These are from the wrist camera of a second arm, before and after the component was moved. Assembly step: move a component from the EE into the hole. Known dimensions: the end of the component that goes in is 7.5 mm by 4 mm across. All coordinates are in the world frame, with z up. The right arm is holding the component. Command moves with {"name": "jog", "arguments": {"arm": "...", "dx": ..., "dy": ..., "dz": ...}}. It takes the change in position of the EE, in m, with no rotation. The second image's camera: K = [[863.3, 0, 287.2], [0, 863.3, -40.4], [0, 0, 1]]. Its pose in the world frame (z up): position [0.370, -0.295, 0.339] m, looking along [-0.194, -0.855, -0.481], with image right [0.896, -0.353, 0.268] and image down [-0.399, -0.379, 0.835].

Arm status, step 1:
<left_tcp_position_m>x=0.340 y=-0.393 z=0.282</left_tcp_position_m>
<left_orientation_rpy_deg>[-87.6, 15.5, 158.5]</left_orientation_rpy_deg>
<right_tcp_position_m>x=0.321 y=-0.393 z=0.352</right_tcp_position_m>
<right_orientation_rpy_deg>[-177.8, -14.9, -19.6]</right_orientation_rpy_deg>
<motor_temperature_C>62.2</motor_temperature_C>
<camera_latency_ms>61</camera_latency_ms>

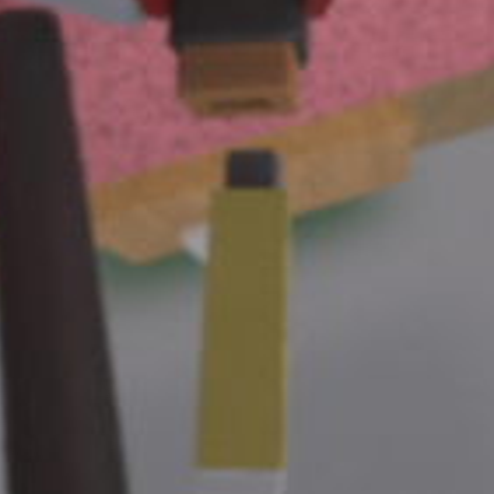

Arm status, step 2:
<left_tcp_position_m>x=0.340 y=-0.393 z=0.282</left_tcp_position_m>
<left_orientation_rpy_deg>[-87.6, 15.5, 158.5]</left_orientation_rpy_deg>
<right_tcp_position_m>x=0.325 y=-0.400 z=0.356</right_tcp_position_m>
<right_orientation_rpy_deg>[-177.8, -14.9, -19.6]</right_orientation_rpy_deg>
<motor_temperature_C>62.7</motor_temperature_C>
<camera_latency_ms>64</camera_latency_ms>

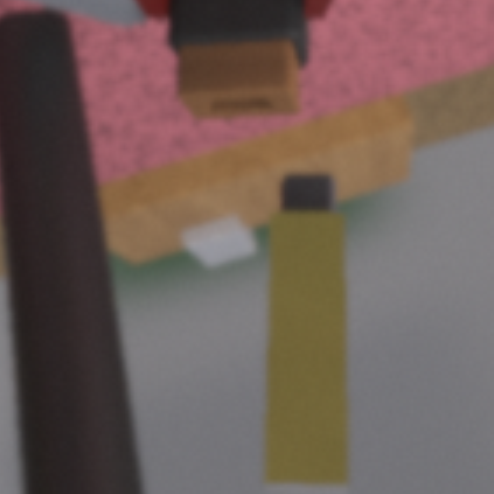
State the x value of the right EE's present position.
0.325 m
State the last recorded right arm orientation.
[-177.8, -14.9, -19.6]
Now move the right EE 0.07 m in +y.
{"name": "jog", "arguments": {"arm": "right", "dx": 0.000, "dy": 0.070, "dz": 0.000}}
